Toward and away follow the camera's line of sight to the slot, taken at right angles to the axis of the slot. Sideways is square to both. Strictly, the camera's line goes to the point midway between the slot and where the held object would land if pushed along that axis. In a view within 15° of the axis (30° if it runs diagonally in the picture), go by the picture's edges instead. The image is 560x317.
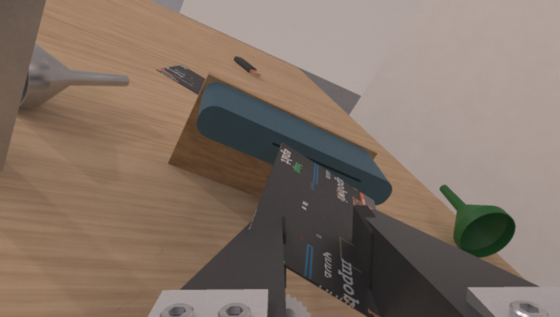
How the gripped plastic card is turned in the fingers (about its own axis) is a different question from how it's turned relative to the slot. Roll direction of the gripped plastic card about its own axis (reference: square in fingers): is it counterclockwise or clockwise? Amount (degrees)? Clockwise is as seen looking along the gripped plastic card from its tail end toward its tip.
32° clockwise
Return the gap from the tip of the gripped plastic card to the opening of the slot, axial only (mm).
11.6
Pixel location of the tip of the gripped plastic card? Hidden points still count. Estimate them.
[328, 172]
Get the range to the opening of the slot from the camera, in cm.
19.3 cm
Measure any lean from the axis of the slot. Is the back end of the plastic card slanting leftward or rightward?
It slants leftward.
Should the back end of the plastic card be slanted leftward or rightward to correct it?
It should be slanted rightward.
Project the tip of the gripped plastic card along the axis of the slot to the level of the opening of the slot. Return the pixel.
[323, 160]
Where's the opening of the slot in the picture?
[318, 163]
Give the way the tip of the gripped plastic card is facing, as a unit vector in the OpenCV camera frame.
[0.12, -0.34, 0.93]
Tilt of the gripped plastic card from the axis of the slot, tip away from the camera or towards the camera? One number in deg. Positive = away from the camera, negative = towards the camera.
+13
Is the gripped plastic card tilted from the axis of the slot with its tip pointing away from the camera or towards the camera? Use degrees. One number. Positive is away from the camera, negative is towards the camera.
+13
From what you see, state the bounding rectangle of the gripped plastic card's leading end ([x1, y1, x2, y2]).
[283, 143, 371, 200]
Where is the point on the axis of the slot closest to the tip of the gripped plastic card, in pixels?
[323, 174]
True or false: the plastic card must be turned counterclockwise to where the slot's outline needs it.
True
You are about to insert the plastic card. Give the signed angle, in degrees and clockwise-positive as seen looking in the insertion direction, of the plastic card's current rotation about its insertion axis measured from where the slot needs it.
+4°
